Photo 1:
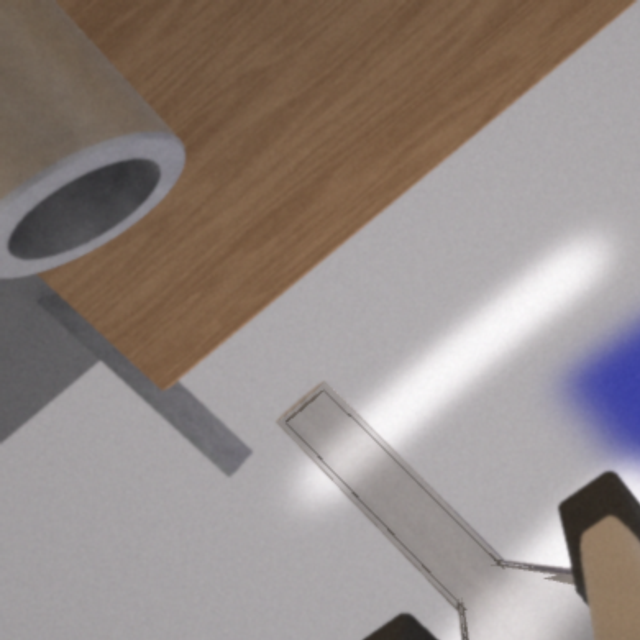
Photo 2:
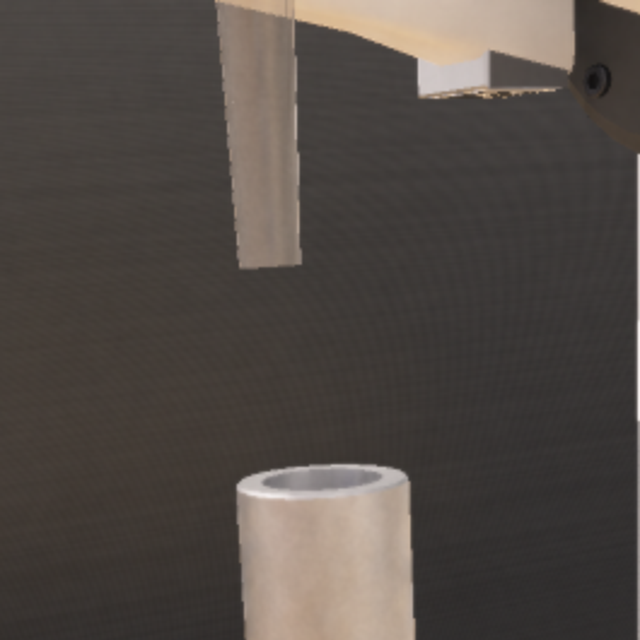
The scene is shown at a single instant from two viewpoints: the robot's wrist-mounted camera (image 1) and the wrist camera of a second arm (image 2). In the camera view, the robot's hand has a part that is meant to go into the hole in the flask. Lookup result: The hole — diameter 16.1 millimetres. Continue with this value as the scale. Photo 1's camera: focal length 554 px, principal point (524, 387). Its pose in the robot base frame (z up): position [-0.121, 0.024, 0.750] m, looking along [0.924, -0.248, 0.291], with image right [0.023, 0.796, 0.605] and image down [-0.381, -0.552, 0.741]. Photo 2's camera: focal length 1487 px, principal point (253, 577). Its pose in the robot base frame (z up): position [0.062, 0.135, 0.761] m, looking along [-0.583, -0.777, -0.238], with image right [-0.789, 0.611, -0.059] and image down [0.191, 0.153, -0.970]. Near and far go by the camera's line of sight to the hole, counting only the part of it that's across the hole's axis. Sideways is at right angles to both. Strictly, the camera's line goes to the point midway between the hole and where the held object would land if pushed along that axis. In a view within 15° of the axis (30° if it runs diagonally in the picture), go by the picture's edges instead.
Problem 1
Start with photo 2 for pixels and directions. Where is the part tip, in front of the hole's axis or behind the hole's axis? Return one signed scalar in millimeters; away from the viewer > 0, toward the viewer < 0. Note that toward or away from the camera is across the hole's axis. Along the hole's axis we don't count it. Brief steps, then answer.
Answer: Photo 2: tip at (269, 265), hole at (321, 479)
Photo 1: tip at (300, 401), hole at (90, 210)
Let g be the gap along the axis, d the offset away from photo 2's camera, and s the offset to the right in photo 2
s ≈ -5.3 mm
In photo 2 it looks 27.3 mm out along the axis: 0.98 g + 0.18 d = 27.3
In photo 1 it looks 1.7 mm across the axis (right is positive): -1.0 d + 0.09 s = 1.7
Solving: g = 28.3 mm, d = -2.2 mm
Answer: -2.2
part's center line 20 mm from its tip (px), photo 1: (406, 508)
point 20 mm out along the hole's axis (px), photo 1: (239, 359)
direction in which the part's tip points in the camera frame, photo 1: [-0.60, -0.74, -0.29]
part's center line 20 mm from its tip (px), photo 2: (260, 101)
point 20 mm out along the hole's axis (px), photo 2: (314, 327)
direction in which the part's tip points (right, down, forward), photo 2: [0.06, 0.97, 0.24]
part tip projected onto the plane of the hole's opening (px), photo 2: (282, 484)
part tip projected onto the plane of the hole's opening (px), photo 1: (117, 215)
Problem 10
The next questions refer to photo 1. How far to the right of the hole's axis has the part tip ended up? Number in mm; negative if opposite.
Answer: 1.6
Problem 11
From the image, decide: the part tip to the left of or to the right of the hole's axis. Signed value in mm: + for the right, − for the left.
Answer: 1.6
